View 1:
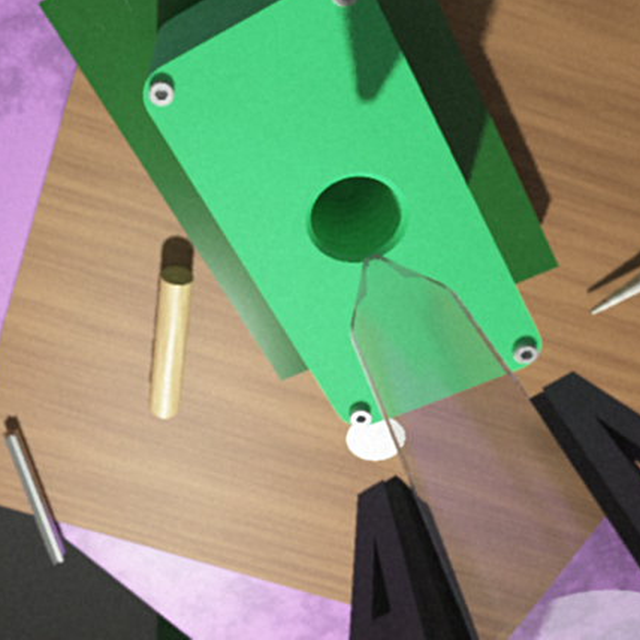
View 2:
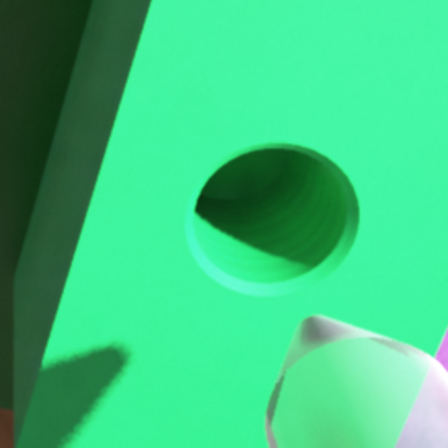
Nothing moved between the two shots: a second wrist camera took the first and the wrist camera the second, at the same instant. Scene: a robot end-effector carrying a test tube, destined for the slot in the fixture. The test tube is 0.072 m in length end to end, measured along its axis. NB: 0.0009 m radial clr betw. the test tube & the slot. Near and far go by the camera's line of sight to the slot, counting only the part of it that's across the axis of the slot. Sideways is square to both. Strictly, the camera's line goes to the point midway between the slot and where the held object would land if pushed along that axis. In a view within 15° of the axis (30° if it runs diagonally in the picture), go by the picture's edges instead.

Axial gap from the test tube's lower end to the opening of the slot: 24.8 mm
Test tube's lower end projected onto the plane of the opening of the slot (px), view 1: (347,209)
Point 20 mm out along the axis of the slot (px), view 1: (379,263)
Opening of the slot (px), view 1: (357,219)
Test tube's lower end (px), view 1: (374,264)
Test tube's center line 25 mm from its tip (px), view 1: (419,347)
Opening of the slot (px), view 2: (271,221)
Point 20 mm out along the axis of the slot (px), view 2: (307,288)
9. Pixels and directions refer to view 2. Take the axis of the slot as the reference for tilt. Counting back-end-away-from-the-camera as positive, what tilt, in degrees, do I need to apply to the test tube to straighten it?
2.6 degrees
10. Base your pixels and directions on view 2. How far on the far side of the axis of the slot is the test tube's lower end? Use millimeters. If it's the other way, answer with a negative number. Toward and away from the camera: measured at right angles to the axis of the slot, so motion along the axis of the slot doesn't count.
3.5
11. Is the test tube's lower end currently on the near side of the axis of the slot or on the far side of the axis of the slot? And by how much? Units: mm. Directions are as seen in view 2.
3.5 mm to the far side
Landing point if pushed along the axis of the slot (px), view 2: (270,244)
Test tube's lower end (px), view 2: (315,333)
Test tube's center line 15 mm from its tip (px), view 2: (350,399)
